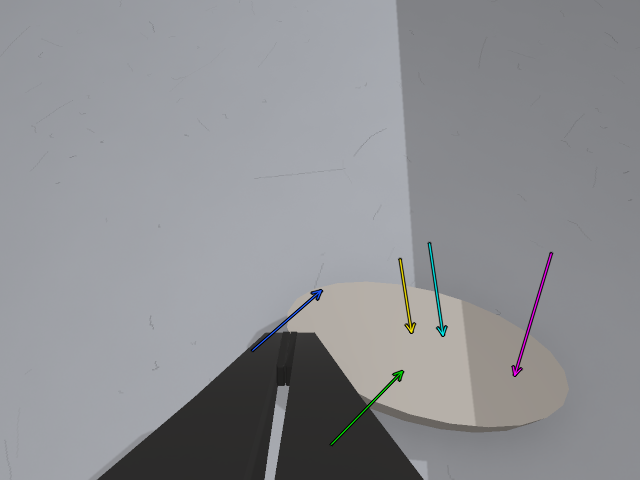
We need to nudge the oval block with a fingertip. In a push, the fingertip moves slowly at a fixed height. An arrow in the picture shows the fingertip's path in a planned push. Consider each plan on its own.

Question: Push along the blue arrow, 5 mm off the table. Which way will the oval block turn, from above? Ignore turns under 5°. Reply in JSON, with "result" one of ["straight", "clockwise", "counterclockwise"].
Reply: {"result": "clockwise"}

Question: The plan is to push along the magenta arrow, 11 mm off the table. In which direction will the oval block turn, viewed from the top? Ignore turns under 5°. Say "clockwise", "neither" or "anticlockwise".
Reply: clockwise

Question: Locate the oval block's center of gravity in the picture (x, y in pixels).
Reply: [419, 354]
